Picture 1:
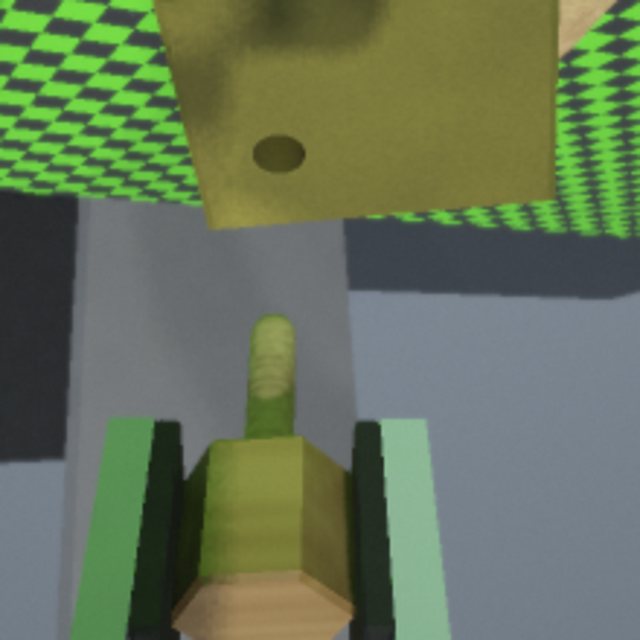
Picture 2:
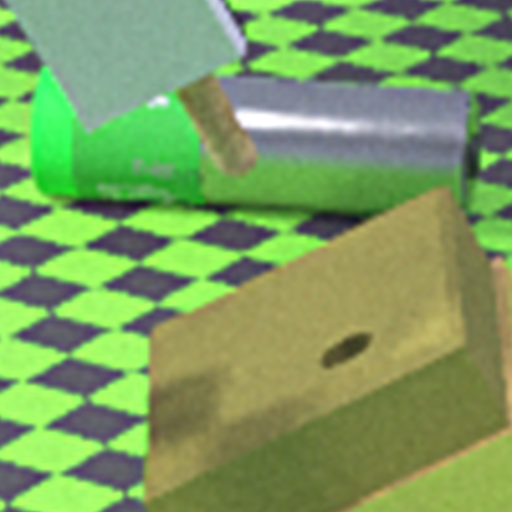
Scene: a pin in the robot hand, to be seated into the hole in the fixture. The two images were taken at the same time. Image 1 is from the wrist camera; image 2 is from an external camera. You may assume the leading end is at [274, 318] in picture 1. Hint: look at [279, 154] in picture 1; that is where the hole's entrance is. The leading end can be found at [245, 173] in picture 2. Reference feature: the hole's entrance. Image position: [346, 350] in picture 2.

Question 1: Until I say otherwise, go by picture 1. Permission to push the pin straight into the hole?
Yes. It's lined up and straight, so slide it straight in.
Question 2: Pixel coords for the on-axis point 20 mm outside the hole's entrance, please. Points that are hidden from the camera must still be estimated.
[275, 288]
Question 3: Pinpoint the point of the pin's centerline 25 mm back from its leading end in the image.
[263, 575]
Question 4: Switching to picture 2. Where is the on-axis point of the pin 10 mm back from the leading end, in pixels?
[201, 96]
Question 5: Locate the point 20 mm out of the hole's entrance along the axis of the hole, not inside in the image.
[259, 200]
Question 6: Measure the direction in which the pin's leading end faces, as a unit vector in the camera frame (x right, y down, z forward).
[0.45, 0.78, 0.42]
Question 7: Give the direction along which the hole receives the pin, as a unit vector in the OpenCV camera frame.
[0.46, 0.79, 0.41]
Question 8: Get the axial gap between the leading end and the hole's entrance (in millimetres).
23.5 mm
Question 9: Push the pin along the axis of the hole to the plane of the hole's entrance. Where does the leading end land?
[348, 349]
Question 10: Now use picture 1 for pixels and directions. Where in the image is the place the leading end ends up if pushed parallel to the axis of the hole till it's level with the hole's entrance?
[278, 155]
